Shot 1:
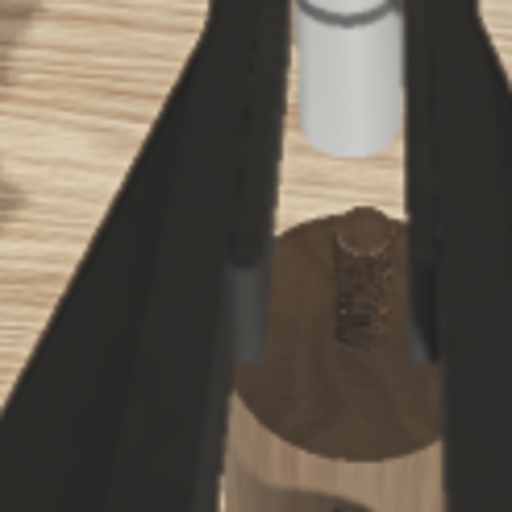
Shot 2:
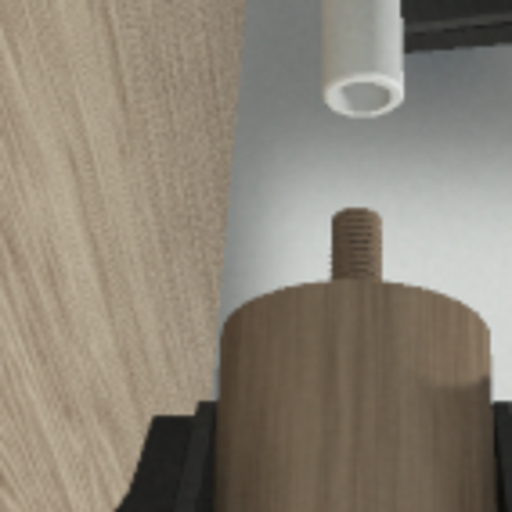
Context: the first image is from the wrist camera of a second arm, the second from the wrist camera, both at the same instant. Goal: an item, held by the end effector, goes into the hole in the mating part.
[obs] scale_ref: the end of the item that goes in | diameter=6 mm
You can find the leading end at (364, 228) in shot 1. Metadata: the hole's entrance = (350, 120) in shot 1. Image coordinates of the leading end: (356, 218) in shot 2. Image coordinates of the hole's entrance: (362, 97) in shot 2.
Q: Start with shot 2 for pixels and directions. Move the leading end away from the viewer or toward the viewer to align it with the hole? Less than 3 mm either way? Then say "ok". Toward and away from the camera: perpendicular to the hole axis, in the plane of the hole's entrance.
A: ok

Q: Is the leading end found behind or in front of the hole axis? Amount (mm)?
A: Behind, 1.2 mm

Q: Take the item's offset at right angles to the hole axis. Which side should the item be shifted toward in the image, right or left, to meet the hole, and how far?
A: Right, 0.9 mm

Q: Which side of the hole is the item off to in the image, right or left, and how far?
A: Left, 0.9 mm

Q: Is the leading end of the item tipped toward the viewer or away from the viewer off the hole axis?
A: Away

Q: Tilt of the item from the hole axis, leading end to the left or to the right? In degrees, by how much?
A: Right, 1°
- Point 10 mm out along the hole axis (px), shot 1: (351, 194)
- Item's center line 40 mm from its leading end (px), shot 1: (351, 470)
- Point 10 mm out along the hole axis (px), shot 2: (364, 169)
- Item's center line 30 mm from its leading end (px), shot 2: (354, 471)
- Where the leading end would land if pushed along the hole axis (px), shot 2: (355, 102)
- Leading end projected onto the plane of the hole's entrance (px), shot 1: (362, 113)

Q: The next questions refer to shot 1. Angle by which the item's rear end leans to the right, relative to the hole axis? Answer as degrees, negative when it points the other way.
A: -3

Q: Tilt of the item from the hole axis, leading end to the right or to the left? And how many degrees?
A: Right, 3°
